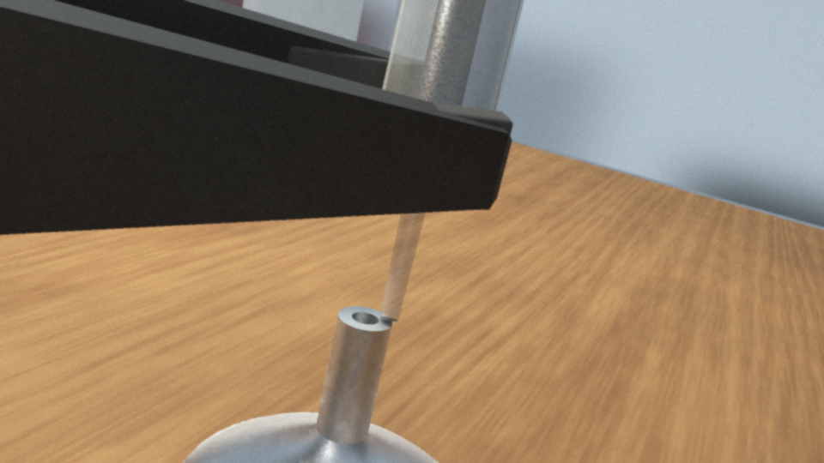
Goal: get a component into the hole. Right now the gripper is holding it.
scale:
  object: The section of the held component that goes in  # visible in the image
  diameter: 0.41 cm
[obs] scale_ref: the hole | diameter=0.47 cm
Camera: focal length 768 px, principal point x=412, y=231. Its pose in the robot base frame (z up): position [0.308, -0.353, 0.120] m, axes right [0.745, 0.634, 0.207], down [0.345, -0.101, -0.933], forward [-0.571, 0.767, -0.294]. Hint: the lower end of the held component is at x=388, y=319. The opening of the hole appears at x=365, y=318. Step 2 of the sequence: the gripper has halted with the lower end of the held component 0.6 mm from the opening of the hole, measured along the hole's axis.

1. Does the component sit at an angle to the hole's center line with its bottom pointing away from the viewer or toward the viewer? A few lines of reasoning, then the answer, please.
If it were straight, the component would be seen about 66° from end-on
It's seen about 81° from end-on
Its upper end leans 81 - 66 = 15° away from the viewer, so its bottom points toward the viewer
Answer: Toward

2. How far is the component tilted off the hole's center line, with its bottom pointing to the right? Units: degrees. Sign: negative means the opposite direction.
-1

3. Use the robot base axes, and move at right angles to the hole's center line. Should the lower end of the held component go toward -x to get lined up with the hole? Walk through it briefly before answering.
Move to the right ≈ -3.9 mm, along [0.79, 0.61, 0.00]
Move away from the viewer ≈ -0.5 mm, along [-0.61, 0.79, 0.00]
x: -3.9 × 0.79 + -0.5 × -0.61 = -2.8 mm
Answer: Yes

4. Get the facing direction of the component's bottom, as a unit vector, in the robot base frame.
[0.14, -0.21, -0.97]

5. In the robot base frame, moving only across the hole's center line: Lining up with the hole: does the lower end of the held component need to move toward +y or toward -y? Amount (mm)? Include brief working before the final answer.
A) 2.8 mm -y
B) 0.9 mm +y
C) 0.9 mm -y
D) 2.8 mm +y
Move to the right ≈ -3.9 mm, along [0.79, 0.61, 0.00]
Move away from the viewer ≈ -0.5 mm, along [-0.61, 0.79, 0.00]
y: -3.9 × 0.61 + -0.5 × 0.79 = -2.8 mm
Answer: A

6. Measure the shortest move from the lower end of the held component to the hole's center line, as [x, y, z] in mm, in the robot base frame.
[-2.8, -2.8, 0.0]

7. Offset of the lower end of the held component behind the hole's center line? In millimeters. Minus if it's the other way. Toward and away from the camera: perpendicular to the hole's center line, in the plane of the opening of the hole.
0.5

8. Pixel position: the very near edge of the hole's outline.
x=364, y=323

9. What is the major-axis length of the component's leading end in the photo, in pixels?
19 px

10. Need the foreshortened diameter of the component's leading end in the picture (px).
3 px

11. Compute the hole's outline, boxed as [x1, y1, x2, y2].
[351, 312, 379, 324]

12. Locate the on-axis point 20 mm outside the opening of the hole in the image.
x=388, y=206

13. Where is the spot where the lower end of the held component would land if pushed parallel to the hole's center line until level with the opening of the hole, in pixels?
x=388, y=321

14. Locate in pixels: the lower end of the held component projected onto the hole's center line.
x=366, y=315
